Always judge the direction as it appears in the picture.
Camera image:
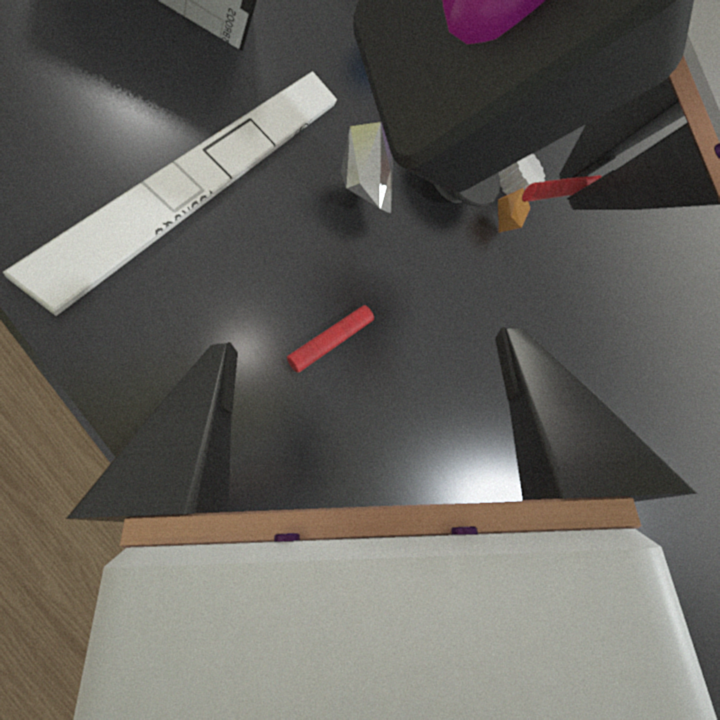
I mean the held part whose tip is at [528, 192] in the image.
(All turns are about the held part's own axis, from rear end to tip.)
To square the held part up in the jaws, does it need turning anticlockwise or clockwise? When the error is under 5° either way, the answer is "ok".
Clockwise
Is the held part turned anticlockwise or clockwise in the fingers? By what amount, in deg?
21.4° anticlockwise
